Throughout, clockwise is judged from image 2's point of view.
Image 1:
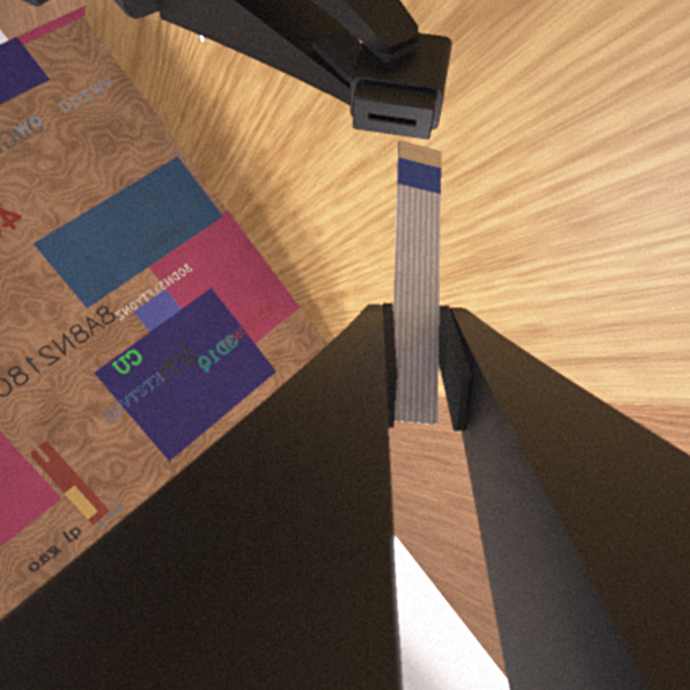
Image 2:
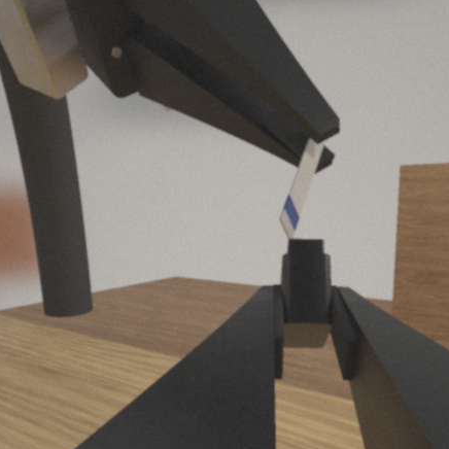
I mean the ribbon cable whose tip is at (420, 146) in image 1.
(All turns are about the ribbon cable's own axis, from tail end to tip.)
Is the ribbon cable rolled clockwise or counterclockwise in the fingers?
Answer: counterclockwise
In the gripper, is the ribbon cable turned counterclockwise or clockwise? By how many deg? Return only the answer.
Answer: 23° counterclockwise
